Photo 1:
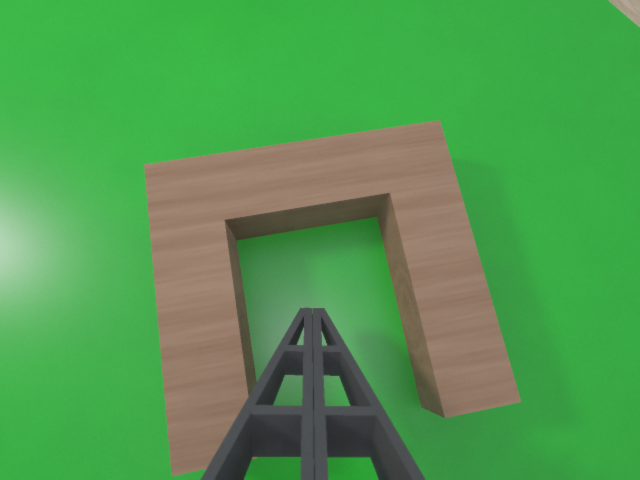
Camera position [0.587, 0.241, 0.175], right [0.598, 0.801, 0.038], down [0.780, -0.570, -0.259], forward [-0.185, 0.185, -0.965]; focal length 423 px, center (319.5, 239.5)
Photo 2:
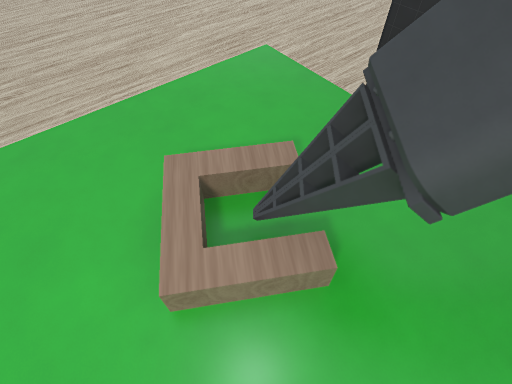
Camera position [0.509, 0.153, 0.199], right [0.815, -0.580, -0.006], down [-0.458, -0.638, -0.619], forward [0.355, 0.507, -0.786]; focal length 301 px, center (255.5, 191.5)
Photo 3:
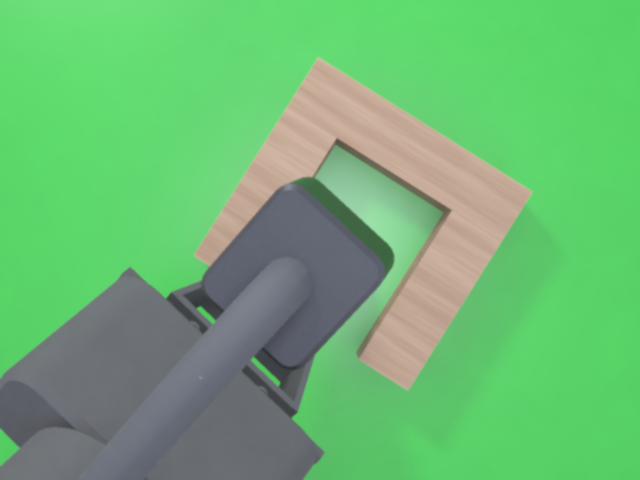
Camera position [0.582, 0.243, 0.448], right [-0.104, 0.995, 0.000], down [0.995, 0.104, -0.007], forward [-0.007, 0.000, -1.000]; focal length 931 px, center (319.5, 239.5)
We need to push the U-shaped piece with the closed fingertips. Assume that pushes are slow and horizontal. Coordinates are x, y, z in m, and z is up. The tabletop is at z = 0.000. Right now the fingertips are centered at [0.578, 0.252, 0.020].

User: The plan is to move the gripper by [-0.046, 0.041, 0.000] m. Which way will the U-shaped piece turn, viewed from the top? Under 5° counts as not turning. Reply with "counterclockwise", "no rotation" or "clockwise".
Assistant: no rotation

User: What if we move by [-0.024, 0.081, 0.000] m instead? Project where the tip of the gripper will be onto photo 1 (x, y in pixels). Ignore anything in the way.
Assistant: [437, 145]

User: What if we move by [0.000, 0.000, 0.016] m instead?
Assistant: [313, 308]

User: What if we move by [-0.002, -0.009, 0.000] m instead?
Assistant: [288, 323]

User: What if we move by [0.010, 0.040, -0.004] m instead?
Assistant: [411, 270]
